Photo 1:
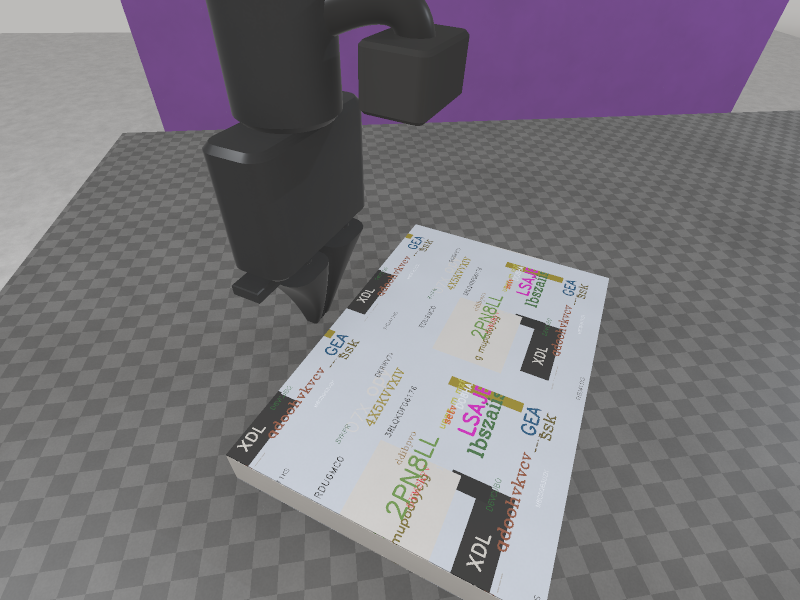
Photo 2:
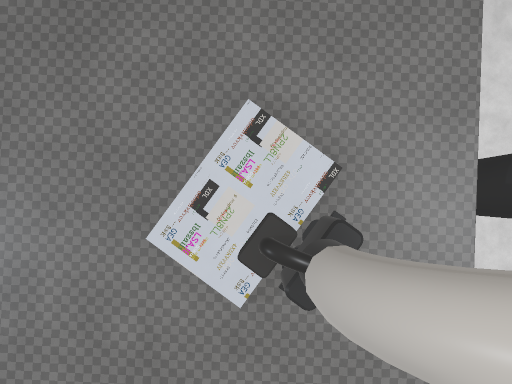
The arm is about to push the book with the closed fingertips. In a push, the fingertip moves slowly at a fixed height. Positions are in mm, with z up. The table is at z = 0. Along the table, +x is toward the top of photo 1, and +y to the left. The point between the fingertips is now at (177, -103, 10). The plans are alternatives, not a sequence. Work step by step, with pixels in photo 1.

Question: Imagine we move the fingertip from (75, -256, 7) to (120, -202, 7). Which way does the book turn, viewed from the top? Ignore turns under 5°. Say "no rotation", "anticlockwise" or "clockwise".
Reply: Center of mass: (453, 361)
Path: (645, 493) to (501, 402)
Looking along the push, its line passes 3 mm left of the center of mass.
That leaves almost no lever to turn it.
Answer: no rotation

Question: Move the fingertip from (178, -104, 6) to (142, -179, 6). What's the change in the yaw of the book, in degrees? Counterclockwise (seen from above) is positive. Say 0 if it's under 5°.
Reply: Center of mass: (453, 361)
Path: (320, 318) to (451, 367)
Looking along the push, its line passes 1 mm right of the center of mass.
That leaves almost no lever to turn it.
Answer: 0

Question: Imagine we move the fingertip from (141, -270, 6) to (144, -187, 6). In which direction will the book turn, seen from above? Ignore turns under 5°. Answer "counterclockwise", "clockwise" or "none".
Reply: Center of mass: (453, 361)
Path: (620, 372) to (465, 365)
Looking along the push, its line passes 1 mm right of the center of mass.
That leaves almost no lever to turn it.
Answer: none

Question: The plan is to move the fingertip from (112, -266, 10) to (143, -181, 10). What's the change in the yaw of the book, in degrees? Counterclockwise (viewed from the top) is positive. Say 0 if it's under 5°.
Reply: Center of mass: (453, 361)
Path: (636, 413) to (455, 360)
Looking along the push, its line passes 1 mm right of the center of mass.
That leaves almost no lever to turn it.
Answer: 0

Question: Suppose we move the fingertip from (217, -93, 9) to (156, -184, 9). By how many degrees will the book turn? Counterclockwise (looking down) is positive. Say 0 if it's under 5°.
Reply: Center of mass: (453, 361)
Path: (312, 272) to (460, 345)
Looking along the push, its line passes 14 mm left of the center of mass.
Pushing on the left turns it clockwise.
Answer: -8
